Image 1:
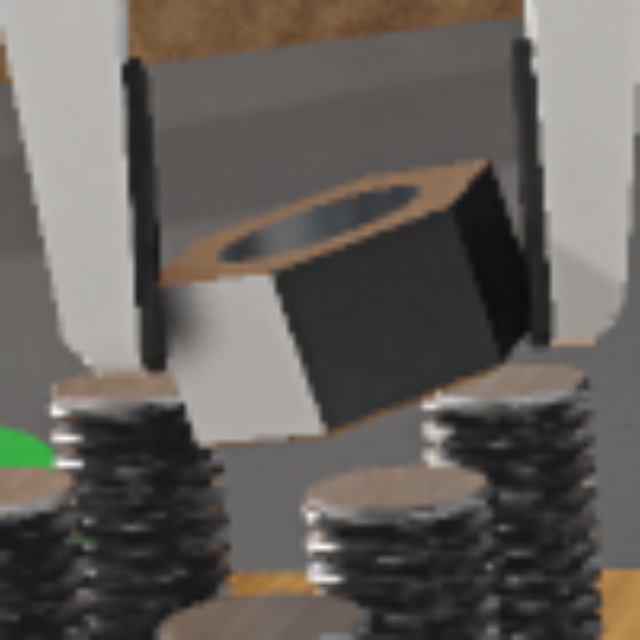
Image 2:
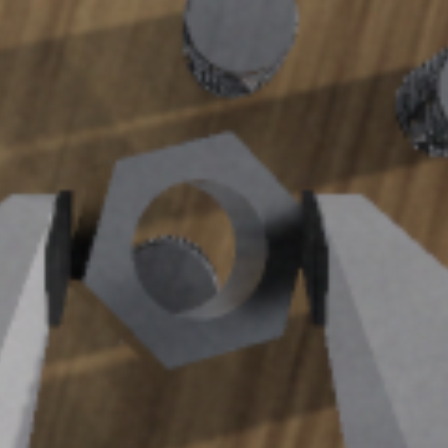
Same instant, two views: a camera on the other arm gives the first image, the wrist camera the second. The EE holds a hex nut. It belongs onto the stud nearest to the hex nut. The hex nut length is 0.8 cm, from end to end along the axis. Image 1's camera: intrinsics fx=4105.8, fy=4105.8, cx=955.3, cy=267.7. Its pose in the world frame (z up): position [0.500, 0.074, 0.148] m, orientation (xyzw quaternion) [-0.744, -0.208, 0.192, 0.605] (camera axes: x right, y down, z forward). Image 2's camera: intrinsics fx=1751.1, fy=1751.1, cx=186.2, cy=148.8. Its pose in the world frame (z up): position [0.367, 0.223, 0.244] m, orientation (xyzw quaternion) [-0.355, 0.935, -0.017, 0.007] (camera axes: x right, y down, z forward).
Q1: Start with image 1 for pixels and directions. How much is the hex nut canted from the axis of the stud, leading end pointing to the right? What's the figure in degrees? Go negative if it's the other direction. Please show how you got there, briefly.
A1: Leading end at (374, 382)
10 mm back along its center line: (309, 194)
If it were straight, that would be at (362, 184)
The difference has a component of 53.0 px to the left
At about 20.51 px/mm, that's 53.0 / 20.51 = 2.6 mm
Its tail end leans asin(2.6 / 10) = 15° that way, so its leading end points to the right
Answer: +15
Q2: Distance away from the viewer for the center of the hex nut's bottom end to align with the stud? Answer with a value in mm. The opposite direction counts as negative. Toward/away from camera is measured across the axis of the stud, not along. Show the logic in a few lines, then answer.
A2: Leading end at (374, 382), stud at (397, 486)
Gap along the axis ≈ 6.5 mm
Pushed straight on, it lands at (382, 508)
Its miss has a component of 21.1 px toward the viewer
Scale that way ≈ 4.76 px/mm
Offset = 21.1 / 4.76 = 4.4 mm
Answer: +4.4
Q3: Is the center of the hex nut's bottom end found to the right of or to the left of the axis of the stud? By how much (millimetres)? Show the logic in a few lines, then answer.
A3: Leading end at (374, 382), stud at (397, 486)
Gap along the axis ≈ 6.5 mm
Pushed straight on, it lands at (382, 508)
Its miss has a component of 16.4 px to the left
Scale that way ≈ 19.94 px/mm
Offset = 16.4 / 19.94 = 0.8 mm
Answer: Left, 0.8 mm
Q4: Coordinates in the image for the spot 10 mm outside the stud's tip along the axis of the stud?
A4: (385, 295)
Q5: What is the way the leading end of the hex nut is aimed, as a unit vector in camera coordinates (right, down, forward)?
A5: [0.29, 0.93, 0.23]
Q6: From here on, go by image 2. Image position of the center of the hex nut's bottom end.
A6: (172, 247)
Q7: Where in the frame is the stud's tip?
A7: (162, 299)
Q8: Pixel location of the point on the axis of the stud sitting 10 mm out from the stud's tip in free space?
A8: (160, 305)
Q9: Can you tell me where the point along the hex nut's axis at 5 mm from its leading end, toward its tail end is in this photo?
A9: (188, 248)
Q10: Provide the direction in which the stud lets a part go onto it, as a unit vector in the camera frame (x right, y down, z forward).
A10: [0.00, 0.04, 1.00]
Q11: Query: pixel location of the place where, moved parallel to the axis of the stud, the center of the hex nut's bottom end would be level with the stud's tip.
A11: (172, 246)
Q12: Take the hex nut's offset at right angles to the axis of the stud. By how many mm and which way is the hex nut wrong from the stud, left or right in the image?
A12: 0.8 mm right
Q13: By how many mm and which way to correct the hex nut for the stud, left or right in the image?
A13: 0.8 mm left
